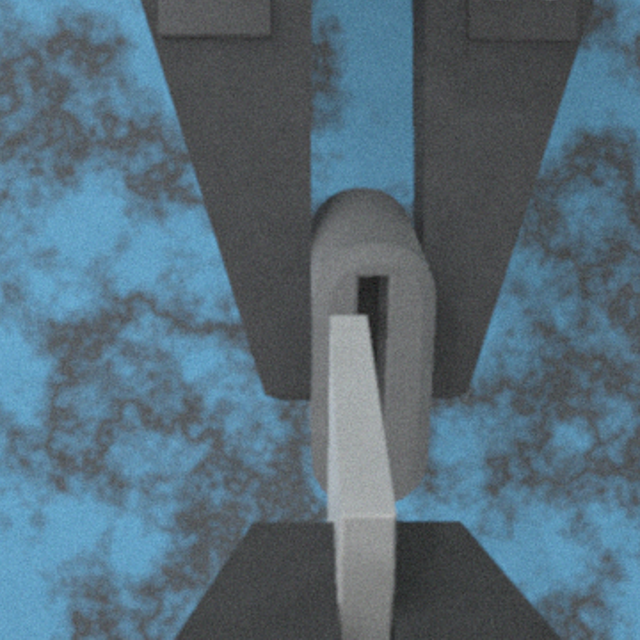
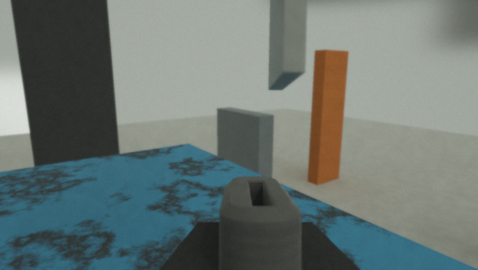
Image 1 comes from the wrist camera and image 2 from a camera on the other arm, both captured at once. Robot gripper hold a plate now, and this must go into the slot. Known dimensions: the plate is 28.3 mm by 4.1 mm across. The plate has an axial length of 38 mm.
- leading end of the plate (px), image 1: [346, 428]
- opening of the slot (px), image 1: [371, 369]
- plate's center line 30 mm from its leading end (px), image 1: [359, 606]
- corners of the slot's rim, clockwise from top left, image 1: [358, 277], [389, 277], [383, 456], [354, 457]
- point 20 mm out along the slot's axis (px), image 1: [384, 443]
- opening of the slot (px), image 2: [258, 190]
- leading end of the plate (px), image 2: [282, 83]
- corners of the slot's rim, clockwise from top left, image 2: [248, 180], [262, 180], [274, 205], [252, 205]
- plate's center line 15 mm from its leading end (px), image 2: [284, 17]
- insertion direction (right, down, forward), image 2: [0.00, 1.00, 0.02]
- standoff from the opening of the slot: 26.1 mm
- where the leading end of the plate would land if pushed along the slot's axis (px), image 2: [282, 196]
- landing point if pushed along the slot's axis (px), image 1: [336, 333]
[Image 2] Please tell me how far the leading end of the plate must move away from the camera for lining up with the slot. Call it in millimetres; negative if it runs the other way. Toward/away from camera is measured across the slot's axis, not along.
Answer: 5.2
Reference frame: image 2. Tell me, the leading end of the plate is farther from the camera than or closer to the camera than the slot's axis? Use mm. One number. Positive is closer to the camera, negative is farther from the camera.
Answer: 5.2
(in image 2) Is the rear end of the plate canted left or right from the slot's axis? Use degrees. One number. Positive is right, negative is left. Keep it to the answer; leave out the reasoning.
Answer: 1
